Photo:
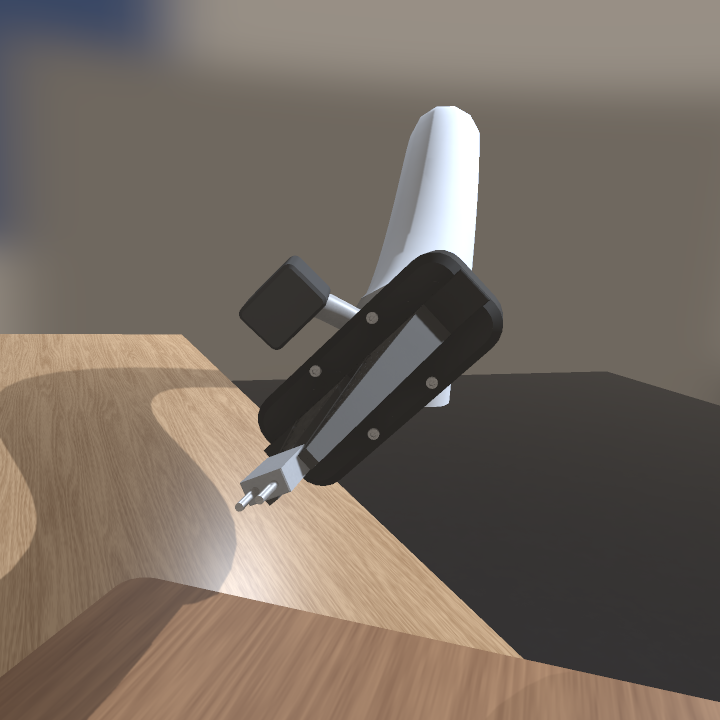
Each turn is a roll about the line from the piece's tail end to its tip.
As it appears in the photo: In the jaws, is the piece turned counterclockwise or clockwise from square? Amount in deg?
20° clockwise

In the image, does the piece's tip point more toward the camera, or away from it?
toward

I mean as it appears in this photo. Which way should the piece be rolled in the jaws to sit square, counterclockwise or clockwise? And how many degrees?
20° counterclockwise
